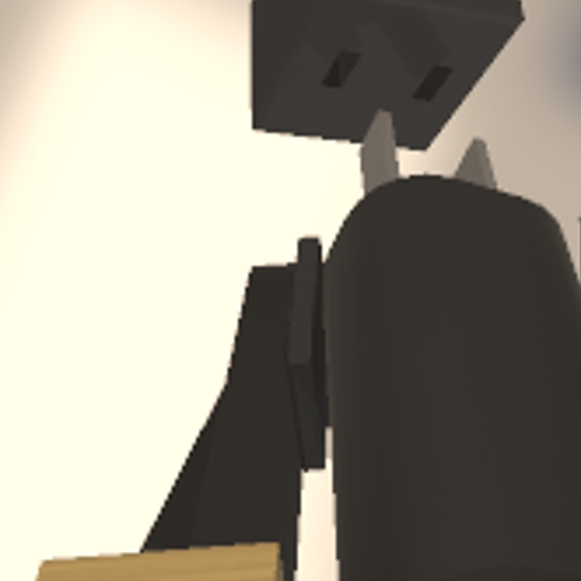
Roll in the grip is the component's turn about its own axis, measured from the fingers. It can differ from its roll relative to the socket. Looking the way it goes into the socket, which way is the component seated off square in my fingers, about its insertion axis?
Clockwise

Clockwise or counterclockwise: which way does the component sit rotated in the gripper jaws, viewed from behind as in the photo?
Clockwise

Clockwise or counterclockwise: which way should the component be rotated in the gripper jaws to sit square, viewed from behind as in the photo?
Counterclockwise

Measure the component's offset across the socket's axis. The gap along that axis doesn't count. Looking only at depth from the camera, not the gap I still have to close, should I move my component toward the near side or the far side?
Toward the near side.

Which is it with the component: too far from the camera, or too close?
Too far from the camera, 1.8 mm.

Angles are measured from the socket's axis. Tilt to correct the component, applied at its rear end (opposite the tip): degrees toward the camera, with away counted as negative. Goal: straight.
-20°

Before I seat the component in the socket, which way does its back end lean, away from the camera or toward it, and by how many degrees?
Toward the camera, by 20 degrees.

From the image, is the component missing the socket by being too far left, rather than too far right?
No

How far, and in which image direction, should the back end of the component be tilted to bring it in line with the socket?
2° to the left

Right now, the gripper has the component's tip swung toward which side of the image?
Left
